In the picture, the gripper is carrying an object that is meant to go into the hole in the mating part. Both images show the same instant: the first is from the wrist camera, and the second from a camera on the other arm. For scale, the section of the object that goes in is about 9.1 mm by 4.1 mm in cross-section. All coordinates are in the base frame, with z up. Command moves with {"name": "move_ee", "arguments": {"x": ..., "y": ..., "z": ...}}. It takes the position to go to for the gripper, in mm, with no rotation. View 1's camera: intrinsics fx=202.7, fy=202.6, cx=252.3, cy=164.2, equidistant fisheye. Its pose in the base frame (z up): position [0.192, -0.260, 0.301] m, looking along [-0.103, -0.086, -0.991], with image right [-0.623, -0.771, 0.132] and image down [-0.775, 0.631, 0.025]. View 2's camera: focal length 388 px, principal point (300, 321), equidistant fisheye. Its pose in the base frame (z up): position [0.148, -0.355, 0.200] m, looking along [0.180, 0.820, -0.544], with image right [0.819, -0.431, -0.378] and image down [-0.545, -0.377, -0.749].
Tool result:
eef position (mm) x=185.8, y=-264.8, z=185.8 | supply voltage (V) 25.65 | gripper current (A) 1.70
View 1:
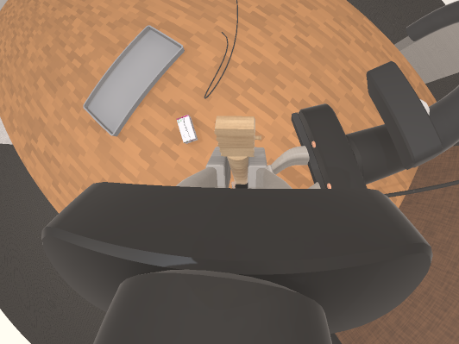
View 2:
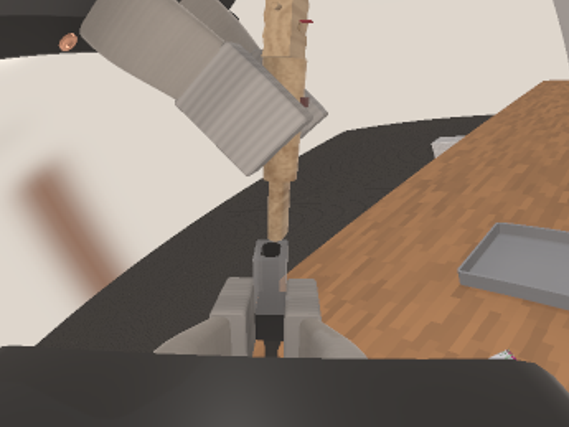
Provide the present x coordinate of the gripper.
185.8 mm
